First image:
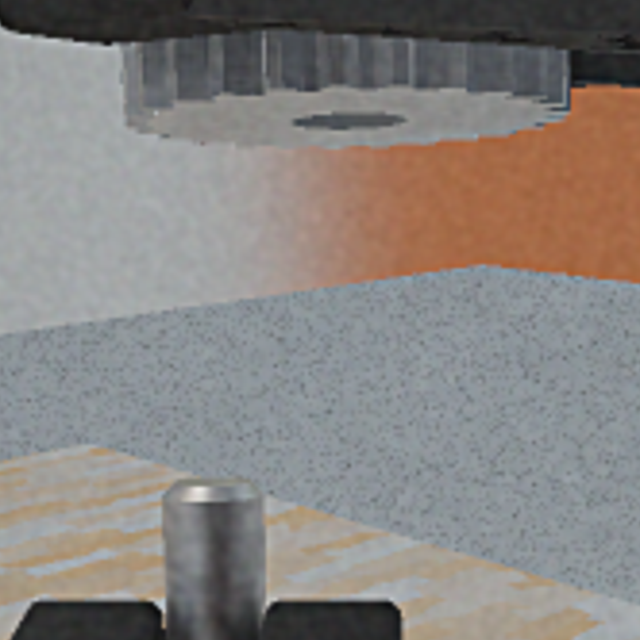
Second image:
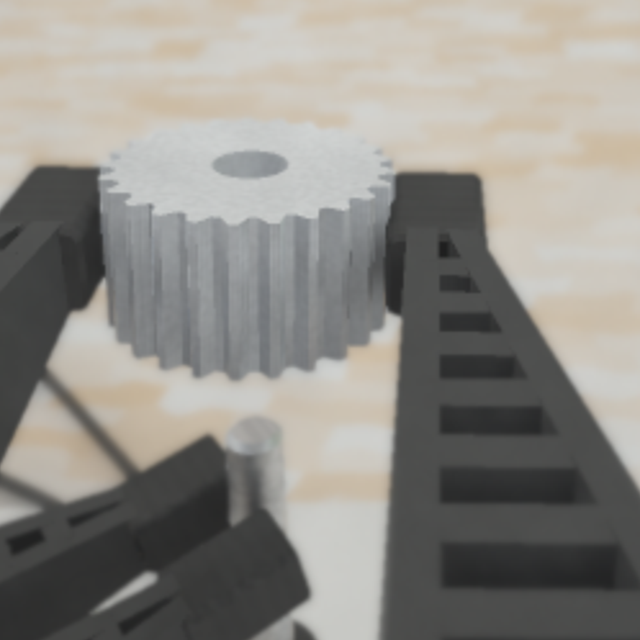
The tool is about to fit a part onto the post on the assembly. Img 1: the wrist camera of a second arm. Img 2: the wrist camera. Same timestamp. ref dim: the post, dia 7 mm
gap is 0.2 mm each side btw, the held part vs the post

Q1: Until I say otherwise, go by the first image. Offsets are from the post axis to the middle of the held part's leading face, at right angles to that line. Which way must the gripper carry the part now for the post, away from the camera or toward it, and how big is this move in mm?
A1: Away from the camera, 5 mm.

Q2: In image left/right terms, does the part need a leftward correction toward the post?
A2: Yes

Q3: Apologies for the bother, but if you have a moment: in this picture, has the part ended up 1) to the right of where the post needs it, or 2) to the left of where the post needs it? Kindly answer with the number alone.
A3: 1

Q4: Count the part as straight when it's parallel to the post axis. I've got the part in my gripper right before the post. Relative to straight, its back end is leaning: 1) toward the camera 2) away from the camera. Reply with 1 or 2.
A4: 2

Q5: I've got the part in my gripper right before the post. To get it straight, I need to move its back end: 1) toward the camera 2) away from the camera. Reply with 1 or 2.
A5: 1

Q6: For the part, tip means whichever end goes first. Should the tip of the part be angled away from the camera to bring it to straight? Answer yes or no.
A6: yes

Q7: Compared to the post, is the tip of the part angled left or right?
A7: Right.

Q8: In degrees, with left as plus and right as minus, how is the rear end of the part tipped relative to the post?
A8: +2°

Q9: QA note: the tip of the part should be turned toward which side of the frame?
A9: Left
